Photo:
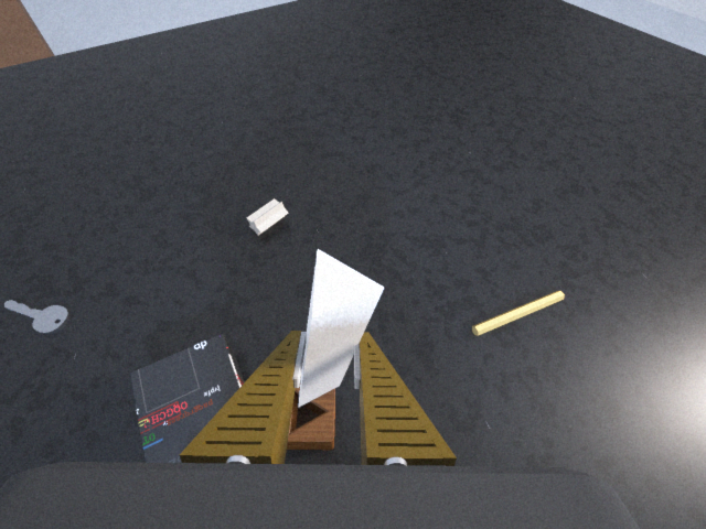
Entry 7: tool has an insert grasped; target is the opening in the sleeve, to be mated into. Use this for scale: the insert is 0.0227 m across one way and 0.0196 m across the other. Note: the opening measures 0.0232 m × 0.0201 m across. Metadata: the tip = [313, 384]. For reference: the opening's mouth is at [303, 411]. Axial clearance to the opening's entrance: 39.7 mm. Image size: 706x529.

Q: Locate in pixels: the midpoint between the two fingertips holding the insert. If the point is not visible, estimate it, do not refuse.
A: [330, 336]

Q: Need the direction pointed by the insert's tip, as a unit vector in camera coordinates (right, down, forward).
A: [-0.16, 0.57, 0.81]

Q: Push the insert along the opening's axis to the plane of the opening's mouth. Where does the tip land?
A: [317, 404]

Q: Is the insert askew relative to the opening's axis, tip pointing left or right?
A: Left

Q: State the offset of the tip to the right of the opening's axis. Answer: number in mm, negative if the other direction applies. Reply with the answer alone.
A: +8

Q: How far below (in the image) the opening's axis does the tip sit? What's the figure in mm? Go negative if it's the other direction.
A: -4

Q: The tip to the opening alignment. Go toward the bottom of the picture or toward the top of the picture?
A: Down

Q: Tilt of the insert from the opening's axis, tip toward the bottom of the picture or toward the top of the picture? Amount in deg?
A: Down, 0.5°

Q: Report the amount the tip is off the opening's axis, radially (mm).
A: 9 mm
